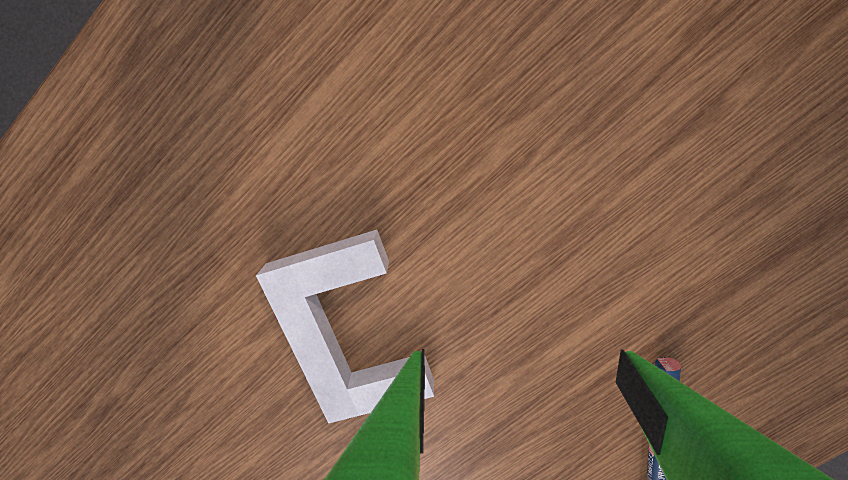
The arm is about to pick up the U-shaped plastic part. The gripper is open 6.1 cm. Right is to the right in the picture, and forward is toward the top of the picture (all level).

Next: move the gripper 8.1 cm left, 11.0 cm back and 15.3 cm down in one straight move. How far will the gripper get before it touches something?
About 18.7 cm

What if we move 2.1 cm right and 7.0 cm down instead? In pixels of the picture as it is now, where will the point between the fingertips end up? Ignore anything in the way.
(539, 274)

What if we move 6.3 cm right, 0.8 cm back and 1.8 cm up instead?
(753, 429)
